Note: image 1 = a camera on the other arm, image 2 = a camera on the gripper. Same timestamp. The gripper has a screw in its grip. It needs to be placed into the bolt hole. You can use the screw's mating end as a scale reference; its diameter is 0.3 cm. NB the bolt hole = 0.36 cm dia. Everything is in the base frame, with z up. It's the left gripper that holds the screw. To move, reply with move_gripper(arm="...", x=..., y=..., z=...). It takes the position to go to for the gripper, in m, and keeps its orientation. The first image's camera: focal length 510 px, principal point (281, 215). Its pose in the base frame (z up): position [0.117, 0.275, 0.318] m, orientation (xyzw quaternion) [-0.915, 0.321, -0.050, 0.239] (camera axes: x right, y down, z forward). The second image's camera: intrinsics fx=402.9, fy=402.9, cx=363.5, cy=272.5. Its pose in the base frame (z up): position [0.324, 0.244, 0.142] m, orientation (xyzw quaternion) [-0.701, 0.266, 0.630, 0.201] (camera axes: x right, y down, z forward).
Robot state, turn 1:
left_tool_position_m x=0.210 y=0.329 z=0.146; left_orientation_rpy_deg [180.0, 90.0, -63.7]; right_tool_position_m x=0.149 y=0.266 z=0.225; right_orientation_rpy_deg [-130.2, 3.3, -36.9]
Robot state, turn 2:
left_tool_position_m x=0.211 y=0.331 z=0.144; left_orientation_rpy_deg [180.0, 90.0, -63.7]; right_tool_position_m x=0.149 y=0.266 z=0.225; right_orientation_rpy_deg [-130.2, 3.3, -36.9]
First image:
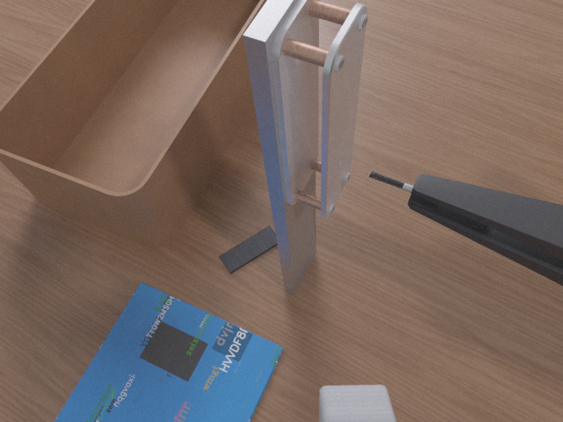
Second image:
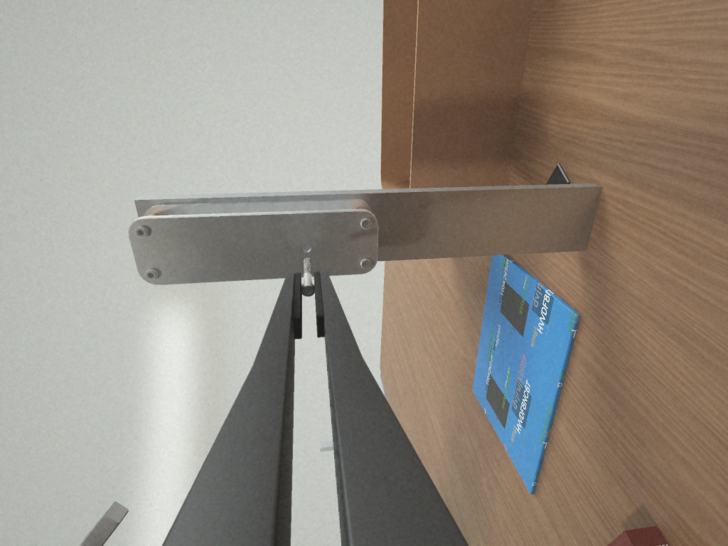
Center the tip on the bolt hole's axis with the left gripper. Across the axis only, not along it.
move_gripper(arm="left", x=0.211, y=0.331, z=0.144)
